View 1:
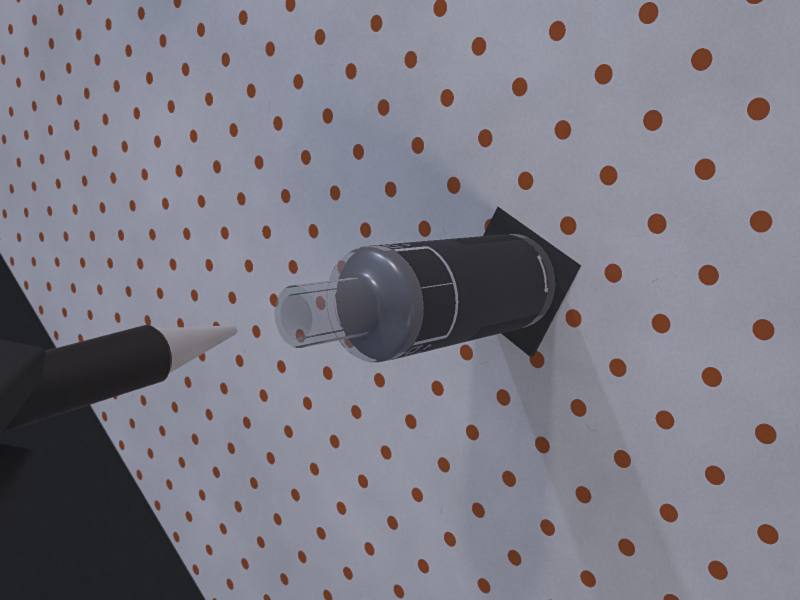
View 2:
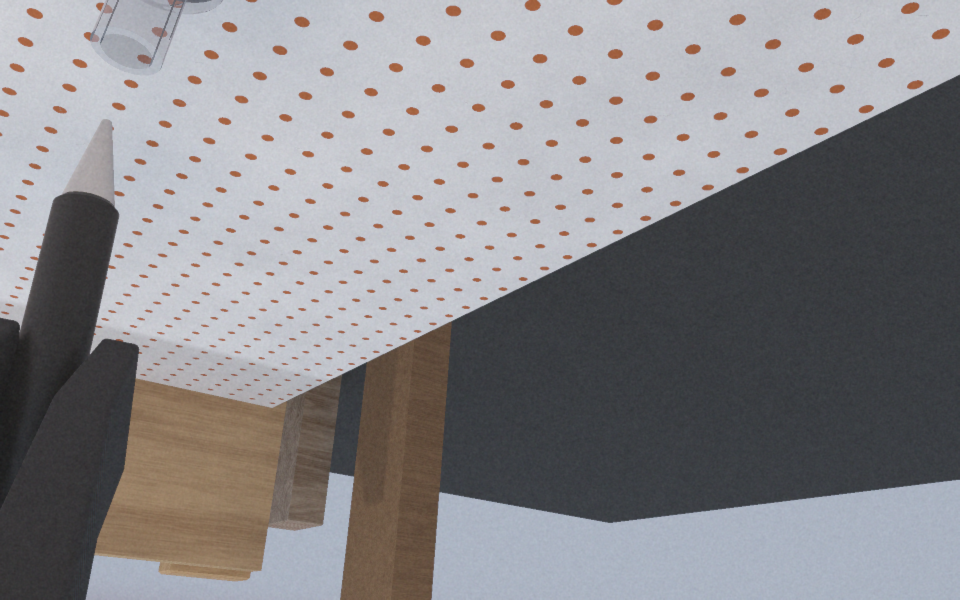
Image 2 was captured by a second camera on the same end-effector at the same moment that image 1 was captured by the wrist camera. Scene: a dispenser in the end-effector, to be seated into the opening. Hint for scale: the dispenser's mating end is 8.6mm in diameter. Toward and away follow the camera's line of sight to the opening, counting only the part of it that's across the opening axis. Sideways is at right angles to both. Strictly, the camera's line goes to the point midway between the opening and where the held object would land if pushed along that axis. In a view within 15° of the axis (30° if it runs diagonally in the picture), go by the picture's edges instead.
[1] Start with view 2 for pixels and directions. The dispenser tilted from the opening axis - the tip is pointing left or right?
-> Left
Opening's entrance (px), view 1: (296, 316)
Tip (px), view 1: (234, 329)
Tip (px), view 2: (106, 121)
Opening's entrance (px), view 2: (126, 51)
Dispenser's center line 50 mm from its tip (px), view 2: (43, 394)
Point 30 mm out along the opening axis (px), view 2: (71, 189)
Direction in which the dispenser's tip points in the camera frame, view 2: [0.02, -0.92, 0.40]
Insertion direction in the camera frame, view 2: [0.13, -0.90, 0.42]
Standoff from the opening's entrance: 15.1 mm
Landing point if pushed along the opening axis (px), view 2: (133, 55)
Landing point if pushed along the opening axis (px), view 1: (293, 320)
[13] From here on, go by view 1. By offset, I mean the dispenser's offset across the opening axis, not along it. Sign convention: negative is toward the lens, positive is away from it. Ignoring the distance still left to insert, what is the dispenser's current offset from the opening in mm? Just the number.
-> 1.0
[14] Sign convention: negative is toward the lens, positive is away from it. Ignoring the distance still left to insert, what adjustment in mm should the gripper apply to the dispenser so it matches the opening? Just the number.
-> -1.0
